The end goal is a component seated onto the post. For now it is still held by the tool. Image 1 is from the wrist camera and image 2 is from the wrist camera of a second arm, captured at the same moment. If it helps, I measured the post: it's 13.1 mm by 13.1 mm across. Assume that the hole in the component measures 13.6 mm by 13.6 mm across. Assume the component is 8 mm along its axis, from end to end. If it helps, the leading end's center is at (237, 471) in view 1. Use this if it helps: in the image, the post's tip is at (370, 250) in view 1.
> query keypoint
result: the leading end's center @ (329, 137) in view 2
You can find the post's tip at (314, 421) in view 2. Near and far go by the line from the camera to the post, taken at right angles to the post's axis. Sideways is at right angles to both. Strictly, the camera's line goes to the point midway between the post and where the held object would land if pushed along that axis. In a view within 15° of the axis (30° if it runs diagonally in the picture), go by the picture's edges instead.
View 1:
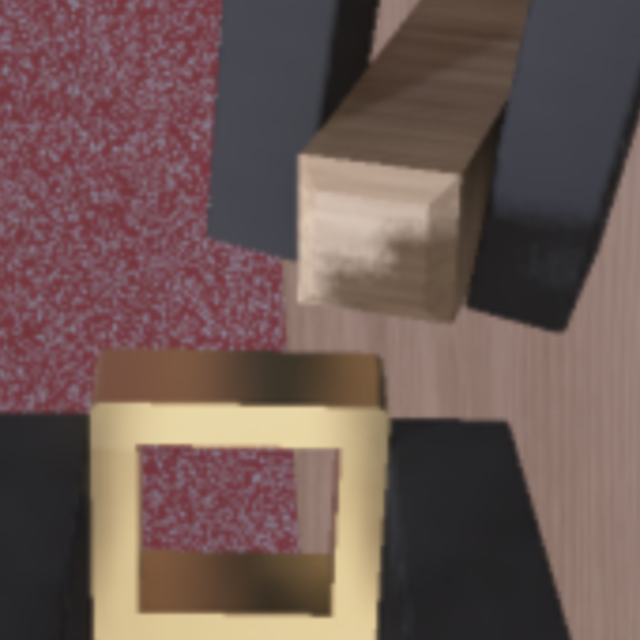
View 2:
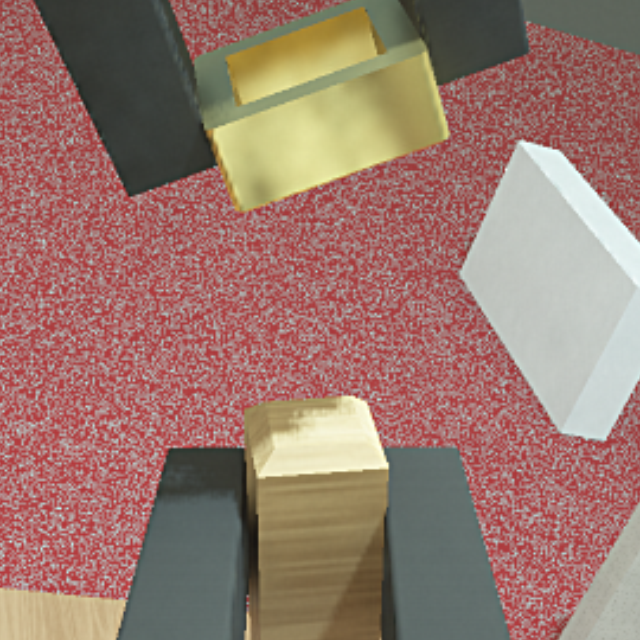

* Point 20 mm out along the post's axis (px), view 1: (295, 366)
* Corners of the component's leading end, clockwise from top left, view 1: (97, 345), (384, 351), (368, 589), (101, 583)
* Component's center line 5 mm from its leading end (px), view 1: (237, 508)
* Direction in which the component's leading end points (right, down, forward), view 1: [0.02, -0.55, 0.83]
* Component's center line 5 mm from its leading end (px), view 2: (312, 87)
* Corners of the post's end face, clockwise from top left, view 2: (264, 401), (351, 395), (366, 441), (274, 448)
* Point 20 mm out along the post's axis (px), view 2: (315, 235)
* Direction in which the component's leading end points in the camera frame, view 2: [0.30, 0.74, 0.59]
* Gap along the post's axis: 27 mm
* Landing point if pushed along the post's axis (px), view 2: (325, 395)
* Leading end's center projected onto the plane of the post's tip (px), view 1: (345, 303)

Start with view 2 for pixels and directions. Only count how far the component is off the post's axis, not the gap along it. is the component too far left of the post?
no

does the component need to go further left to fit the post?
yes

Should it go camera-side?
Yes.

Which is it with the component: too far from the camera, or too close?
Too far from the camera, 5 mm.

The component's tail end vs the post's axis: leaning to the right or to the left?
Left

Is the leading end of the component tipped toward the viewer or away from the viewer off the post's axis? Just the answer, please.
Away

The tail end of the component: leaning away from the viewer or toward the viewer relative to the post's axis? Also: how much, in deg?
3 deg toward

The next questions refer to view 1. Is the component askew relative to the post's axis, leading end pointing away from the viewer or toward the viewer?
Away

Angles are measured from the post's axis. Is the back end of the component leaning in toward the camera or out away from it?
toward
